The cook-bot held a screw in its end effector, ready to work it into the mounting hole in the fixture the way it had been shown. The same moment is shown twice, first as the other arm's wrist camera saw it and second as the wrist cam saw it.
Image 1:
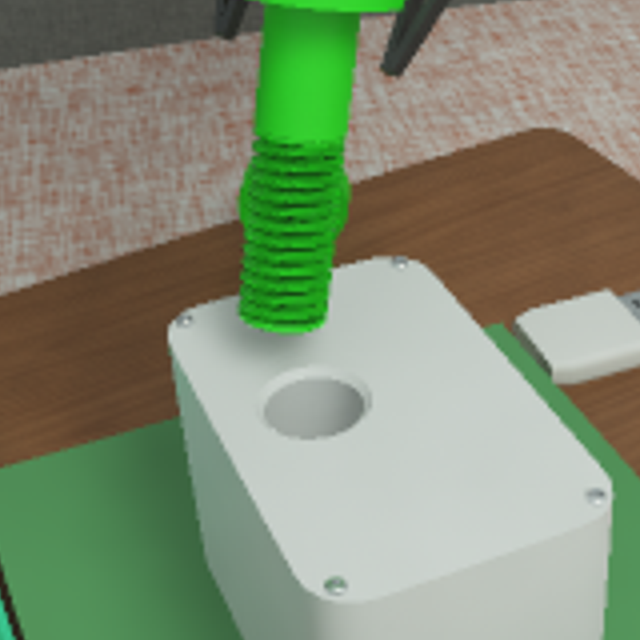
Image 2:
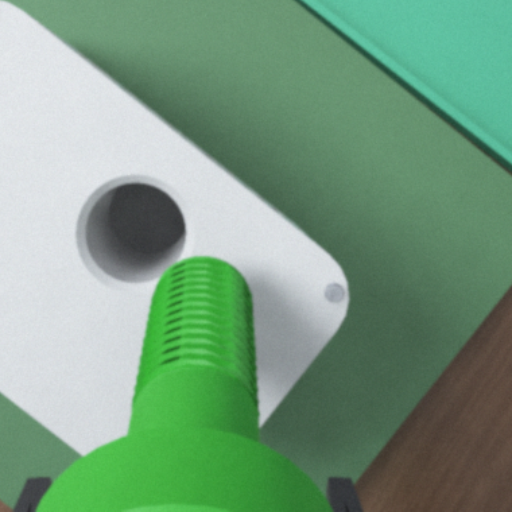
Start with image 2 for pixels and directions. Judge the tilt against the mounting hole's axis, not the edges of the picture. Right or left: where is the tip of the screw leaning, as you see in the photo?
right

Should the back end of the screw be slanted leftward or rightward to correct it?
It should be slanted rightward.

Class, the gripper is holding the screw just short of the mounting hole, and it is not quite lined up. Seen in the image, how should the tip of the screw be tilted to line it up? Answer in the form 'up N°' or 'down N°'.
down 16°

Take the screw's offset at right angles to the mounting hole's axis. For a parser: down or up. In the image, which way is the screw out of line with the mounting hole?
down

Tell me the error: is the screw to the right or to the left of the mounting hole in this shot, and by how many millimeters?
To the right, 13.9 millimeters
